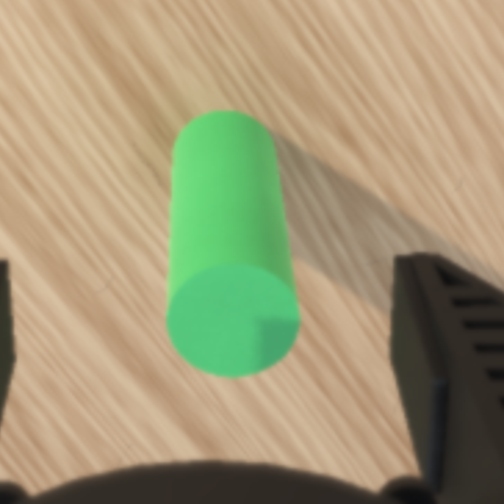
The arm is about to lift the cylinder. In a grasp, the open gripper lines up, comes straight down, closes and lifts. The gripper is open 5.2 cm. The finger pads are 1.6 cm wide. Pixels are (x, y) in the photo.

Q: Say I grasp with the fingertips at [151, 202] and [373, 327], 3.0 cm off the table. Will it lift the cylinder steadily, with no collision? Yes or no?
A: Yes
